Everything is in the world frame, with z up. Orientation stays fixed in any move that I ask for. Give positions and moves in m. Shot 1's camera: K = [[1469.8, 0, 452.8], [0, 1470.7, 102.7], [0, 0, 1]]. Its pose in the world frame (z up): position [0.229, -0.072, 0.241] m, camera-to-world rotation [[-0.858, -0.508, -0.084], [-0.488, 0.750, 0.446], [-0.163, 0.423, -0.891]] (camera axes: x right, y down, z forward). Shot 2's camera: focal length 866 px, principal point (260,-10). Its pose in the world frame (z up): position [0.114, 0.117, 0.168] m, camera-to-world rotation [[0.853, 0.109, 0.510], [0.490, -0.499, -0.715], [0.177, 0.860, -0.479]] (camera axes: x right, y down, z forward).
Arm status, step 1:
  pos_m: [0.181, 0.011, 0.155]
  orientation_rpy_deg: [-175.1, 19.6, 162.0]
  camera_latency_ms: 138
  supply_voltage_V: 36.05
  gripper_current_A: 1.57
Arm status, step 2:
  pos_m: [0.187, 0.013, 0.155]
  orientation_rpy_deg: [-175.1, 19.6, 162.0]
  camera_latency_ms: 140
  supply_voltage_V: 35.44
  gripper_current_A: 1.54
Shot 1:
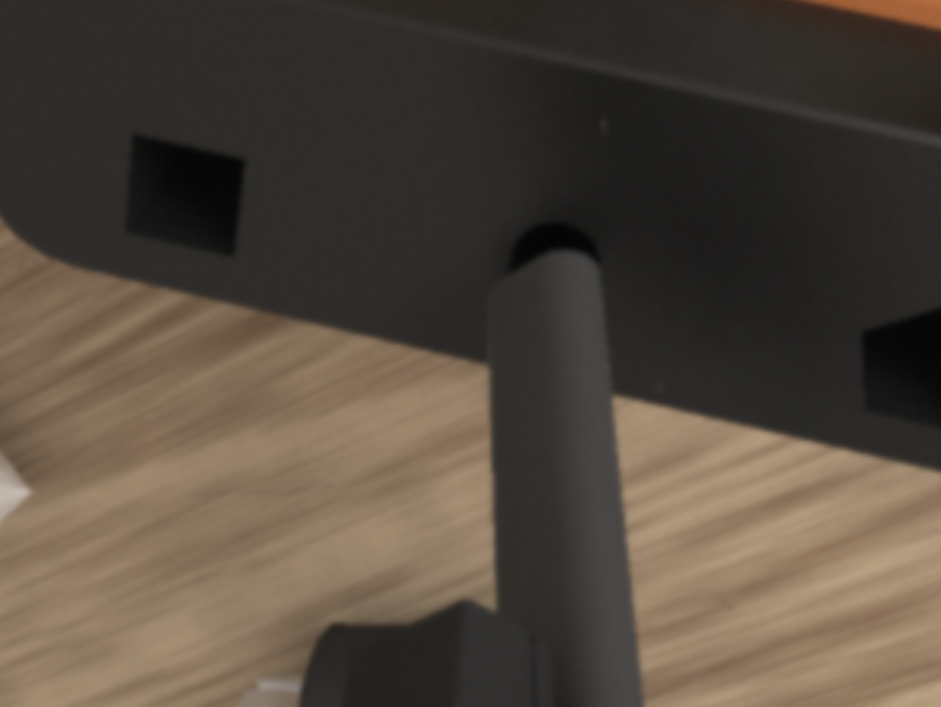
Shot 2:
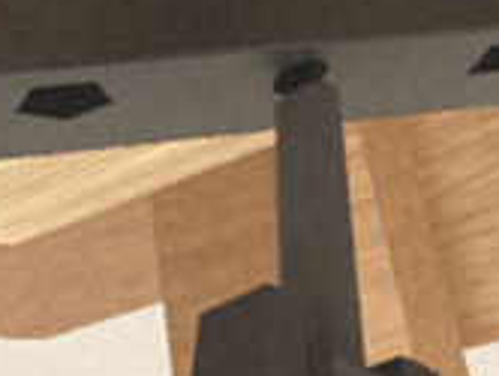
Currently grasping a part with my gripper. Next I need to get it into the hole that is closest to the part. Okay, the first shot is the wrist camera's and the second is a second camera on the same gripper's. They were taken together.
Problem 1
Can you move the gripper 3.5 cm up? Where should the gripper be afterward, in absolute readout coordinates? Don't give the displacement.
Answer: [0.187, 0.013, 0.190]
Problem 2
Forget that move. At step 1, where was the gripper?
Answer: [0.181, 0.011, 0.155]
